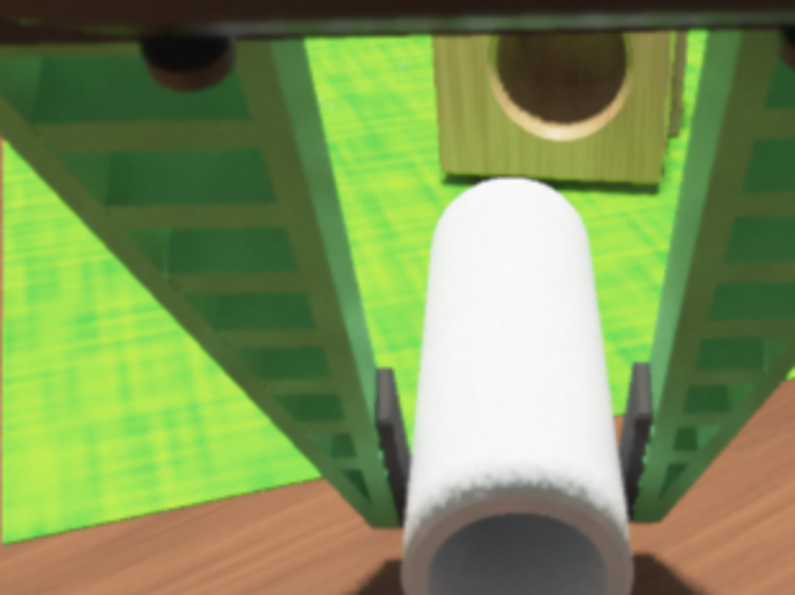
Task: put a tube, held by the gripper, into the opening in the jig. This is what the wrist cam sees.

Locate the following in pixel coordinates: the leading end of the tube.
(510, 258)

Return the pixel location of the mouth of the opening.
(559, 64)

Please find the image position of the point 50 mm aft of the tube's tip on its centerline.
(514, 433)

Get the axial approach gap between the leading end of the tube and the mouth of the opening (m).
0.0641 m

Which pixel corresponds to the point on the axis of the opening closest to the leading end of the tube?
(506, 204)

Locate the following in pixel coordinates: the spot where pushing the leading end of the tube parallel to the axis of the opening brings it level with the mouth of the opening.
(561, 111)

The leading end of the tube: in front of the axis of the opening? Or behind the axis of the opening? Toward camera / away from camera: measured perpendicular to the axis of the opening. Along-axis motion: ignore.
behind

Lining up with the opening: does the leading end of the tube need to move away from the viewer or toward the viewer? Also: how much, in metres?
toward, 0.0082 m

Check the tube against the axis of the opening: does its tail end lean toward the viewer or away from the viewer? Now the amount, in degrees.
toward, 4 degrees

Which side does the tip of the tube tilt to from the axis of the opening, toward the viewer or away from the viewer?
away

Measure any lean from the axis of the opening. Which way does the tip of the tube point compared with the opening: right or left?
Left

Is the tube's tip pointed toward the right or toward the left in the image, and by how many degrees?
Toward the left, 9°

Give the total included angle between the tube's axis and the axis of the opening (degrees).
10 degrees
